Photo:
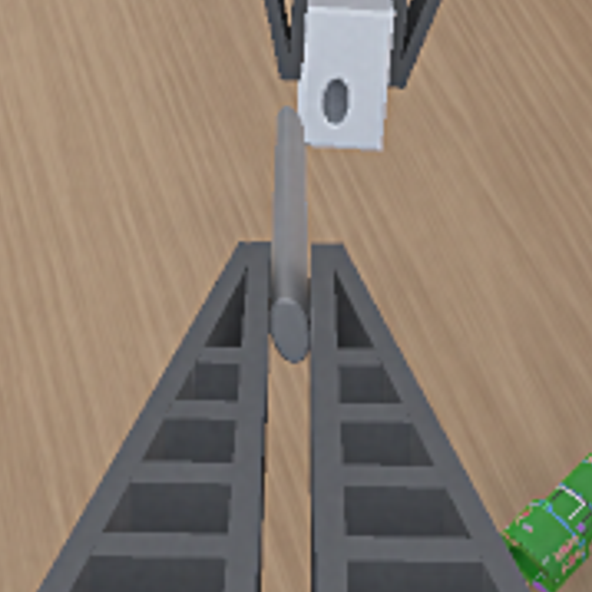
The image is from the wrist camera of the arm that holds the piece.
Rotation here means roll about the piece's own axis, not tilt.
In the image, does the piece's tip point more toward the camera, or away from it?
away
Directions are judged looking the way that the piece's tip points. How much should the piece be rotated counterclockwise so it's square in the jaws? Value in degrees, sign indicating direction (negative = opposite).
-12.1
